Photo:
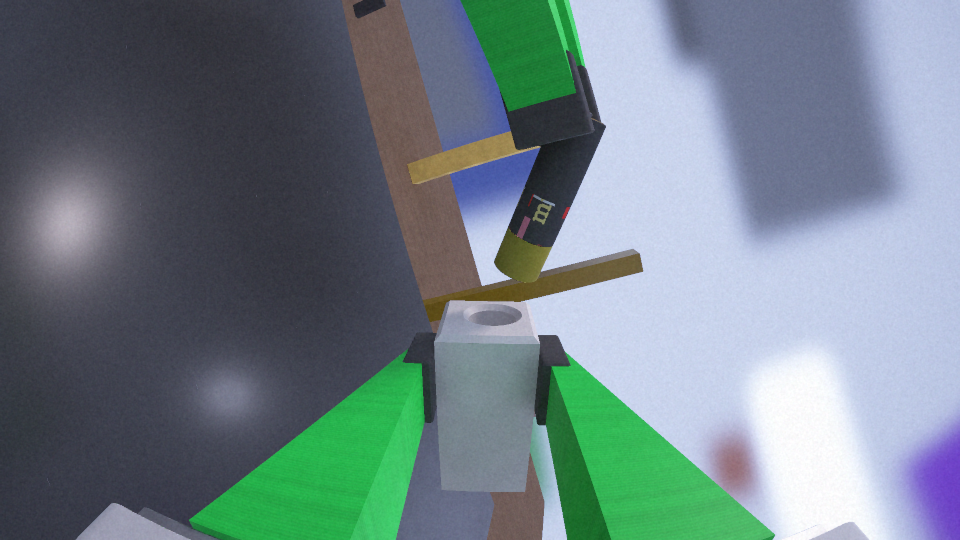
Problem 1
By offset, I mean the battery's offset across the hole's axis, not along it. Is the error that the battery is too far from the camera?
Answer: Yes
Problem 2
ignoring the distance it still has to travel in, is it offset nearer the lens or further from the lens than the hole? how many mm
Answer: further from the lens, 4 mm
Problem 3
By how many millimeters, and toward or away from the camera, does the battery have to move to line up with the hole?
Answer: 4 mm toward the camera.
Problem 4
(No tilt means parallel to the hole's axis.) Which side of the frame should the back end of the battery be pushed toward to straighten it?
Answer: Left
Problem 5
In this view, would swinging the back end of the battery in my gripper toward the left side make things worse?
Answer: No
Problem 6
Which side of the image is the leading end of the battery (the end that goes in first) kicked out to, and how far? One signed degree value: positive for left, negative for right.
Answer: 20°
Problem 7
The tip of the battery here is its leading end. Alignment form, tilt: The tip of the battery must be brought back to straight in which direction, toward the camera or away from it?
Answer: The tip must be brought back 11° toward the camera.
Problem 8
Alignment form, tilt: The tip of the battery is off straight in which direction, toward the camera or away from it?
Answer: The tip is off straight by 11° away from the camera.
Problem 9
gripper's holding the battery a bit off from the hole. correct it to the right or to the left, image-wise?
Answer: to the left
